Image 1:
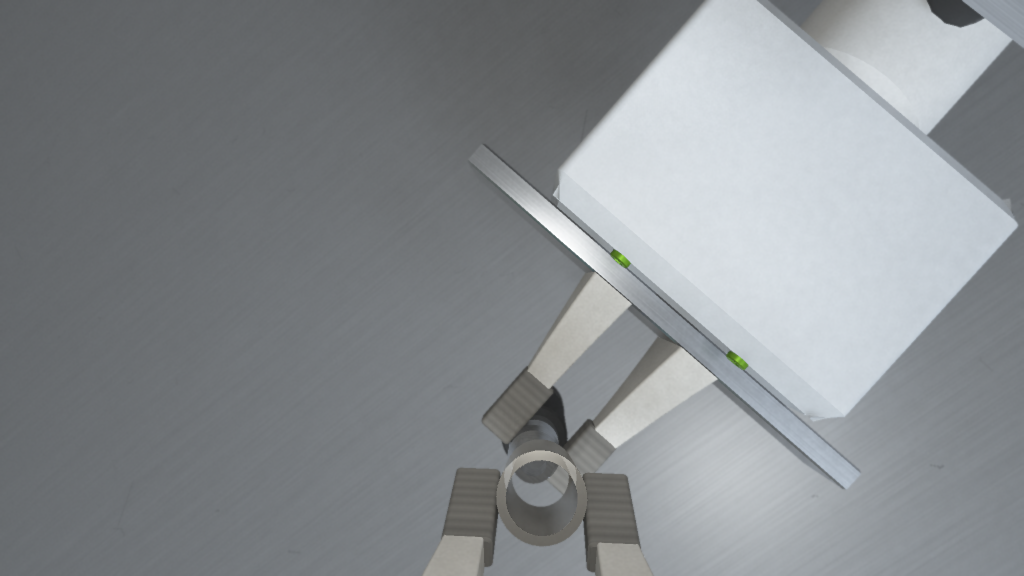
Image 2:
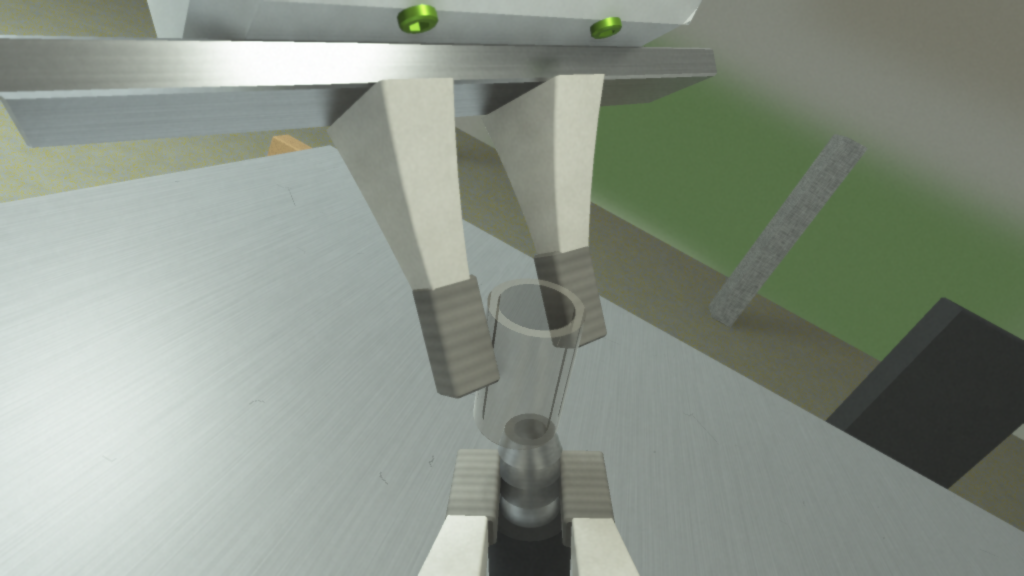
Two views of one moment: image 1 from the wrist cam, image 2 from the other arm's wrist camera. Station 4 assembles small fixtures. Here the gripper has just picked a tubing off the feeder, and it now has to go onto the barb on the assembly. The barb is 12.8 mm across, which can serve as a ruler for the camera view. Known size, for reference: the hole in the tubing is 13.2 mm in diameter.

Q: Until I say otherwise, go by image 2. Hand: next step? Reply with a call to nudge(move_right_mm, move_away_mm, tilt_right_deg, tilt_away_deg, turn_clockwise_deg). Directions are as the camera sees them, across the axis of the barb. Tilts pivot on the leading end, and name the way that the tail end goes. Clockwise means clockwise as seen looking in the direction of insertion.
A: nudge(2.7, -0.7, -8, 10, 0)
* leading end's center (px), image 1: (540,476)
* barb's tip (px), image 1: (533,462)
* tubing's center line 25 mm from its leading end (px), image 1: (541,496)
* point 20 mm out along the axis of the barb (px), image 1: (531,498)
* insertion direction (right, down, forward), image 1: [0.05, -0.03, 1.00]
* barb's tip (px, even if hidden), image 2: (530,428)
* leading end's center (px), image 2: (516,416)
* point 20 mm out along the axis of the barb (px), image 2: (530,337)
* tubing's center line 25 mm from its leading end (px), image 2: (535,312)
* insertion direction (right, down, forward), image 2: [0.01, 0.92, 0.39]
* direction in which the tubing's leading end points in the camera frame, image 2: [-0.13, 0.83, 0.55]
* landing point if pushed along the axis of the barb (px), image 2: (516,426)
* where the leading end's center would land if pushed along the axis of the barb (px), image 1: (540,472)
